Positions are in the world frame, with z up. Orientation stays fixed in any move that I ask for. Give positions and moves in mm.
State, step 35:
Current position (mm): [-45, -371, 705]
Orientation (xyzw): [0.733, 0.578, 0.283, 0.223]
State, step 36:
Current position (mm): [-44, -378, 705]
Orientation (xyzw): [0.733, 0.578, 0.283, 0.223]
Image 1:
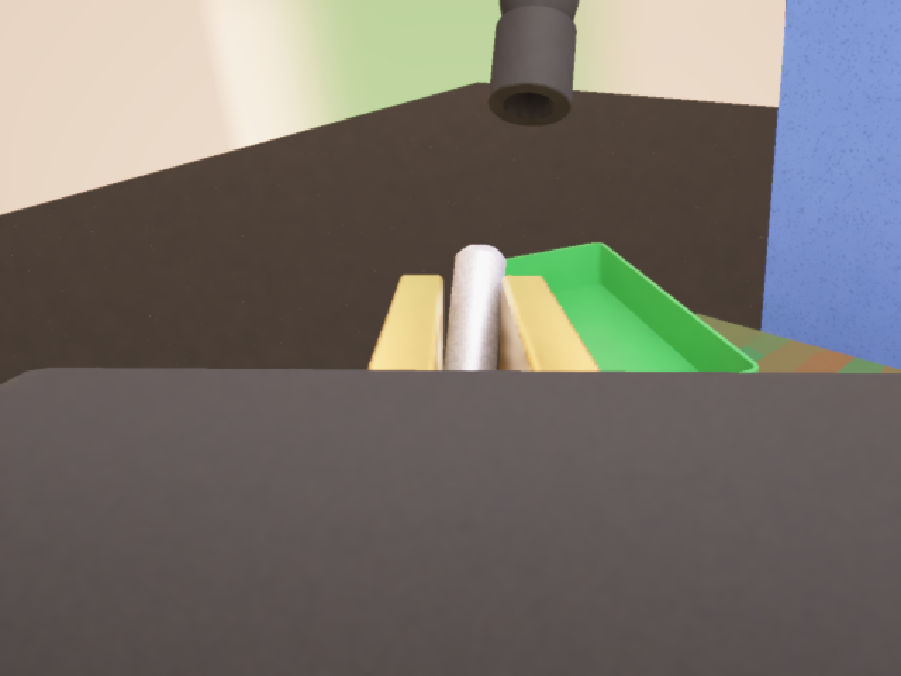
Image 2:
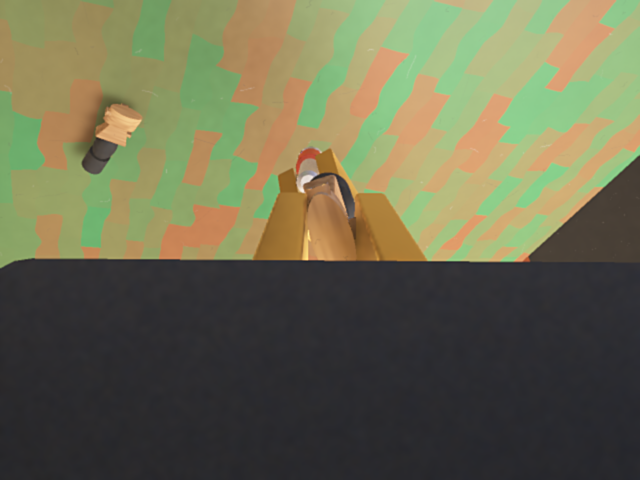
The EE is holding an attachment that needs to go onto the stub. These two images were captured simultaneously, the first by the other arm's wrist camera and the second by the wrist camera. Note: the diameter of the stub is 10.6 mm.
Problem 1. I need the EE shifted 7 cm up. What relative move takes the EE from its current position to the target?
[0, 0, 70]
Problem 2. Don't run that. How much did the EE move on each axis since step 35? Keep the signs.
[1, -7, 0]
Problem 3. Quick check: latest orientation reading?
[0.733, 0.578, 0.283, 0.223]
